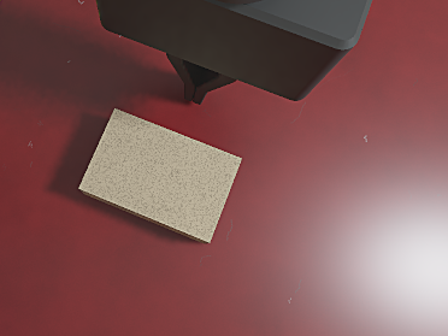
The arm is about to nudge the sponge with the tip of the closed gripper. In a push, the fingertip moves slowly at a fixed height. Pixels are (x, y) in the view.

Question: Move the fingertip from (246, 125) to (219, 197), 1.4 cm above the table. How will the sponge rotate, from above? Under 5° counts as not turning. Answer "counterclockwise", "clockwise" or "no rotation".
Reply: clockwise
